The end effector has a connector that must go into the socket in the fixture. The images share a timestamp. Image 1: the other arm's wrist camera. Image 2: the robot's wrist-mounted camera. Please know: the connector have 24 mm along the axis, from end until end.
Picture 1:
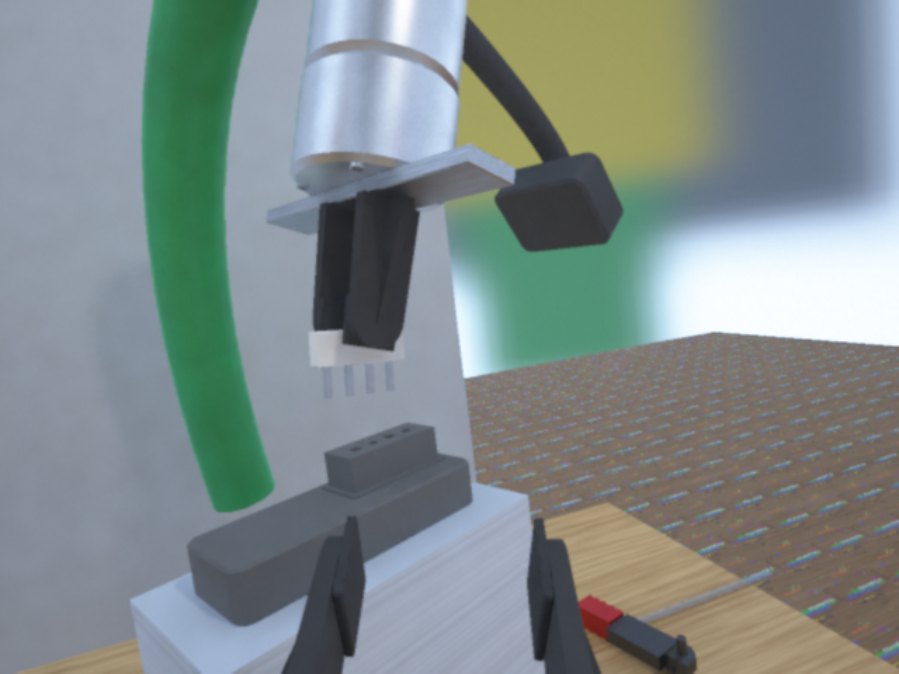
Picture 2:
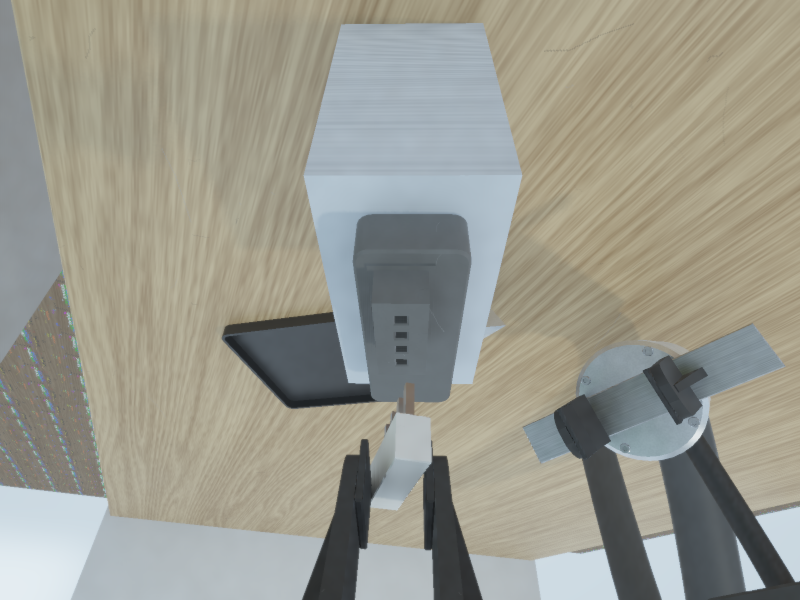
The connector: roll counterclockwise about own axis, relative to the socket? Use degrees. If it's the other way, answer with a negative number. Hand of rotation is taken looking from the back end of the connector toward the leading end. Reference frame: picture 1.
-15
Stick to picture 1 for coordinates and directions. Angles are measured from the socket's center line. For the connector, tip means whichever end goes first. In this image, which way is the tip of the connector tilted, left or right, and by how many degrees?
Left, 5 degrees
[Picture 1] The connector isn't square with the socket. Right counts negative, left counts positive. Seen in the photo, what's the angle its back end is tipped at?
-5°
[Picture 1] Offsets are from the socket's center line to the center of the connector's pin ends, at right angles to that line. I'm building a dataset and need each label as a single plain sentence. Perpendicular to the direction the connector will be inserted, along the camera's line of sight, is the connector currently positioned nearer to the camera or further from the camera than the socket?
It is positioned nearer to the camera.
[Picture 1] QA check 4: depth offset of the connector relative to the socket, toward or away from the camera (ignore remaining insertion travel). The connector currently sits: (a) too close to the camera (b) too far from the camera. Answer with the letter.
a
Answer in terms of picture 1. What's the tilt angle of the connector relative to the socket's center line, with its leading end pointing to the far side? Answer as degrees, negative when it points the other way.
-3
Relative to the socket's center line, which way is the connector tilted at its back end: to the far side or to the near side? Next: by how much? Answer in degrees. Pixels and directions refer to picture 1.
far side, 3°
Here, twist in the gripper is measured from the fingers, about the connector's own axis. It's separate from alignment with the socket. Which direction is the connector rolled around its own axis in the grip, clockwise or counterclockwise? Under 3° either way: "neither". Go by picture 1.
clockwise
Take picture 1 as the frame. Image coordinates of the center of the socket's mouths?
(381, 439)
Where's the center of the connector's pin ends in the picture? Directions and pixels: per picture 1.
(360, 394)
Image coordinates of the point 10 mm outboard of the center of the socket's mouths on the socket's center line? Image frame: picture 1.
(377, 413)
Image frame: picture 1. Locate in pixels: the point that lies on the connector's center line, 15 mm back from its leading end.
(358, 353)
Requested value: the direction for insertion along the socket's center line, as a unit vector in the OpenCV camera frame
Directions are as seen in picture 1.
[0.12, 0.99, 0.12]
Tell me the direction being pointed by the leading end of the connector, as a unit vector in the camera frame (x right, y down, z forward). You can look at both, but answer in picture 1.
[0.05, 1.00, 0.04]
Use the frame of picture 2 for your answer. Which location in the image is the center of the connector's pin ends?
(398, 406)
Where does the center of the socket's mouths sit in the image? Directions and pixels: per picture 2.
(401, 343)
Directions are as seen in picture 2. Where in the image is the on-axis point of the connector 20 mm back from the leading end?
(396, 472)
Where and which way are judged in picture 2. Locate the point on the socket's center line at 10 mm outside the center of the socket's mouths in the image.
(400, 371)
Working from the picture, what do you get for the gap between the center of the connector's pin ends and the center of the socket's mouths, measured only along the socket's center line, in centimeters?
1.87 cm
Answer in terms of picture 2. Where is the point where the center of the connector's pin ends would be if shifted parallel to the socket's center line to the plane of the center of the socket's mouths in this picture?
(399, 353)
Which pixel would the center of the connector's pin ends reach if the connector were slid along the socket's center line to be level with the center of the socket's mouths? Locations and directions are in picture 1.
(367, 443)
